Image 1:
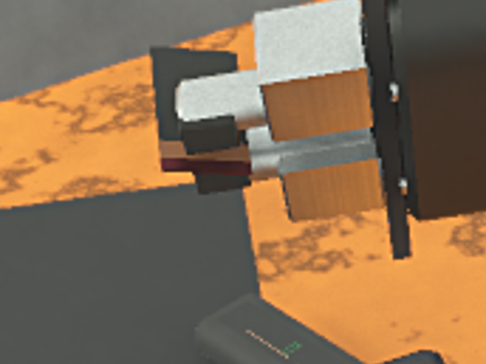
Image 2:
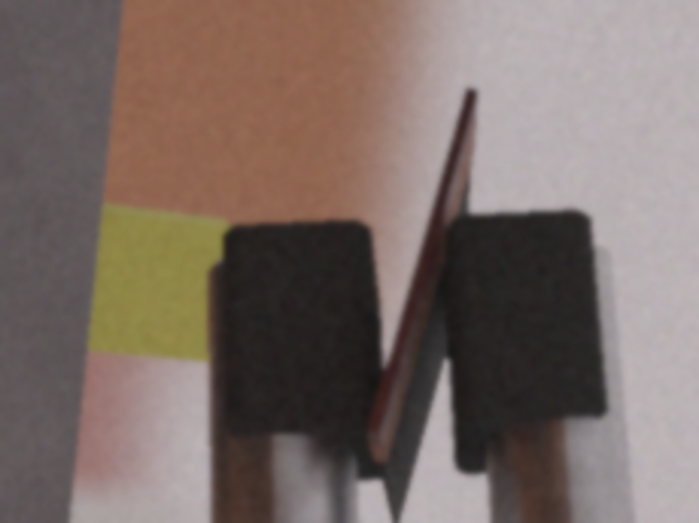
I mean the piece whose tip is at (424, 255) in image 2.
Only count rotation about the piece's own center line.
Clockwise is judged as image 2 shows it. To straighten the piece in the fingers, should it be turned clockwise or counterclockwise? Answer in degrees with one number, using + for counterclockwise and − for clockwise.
18
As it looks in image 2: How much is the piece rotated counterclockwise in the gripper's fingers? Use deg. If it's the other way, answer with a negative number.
-18
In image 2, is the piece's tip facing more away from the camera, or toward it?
toward
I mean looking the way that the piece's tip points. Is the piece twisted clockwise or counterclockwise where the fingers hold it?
counterclockwise
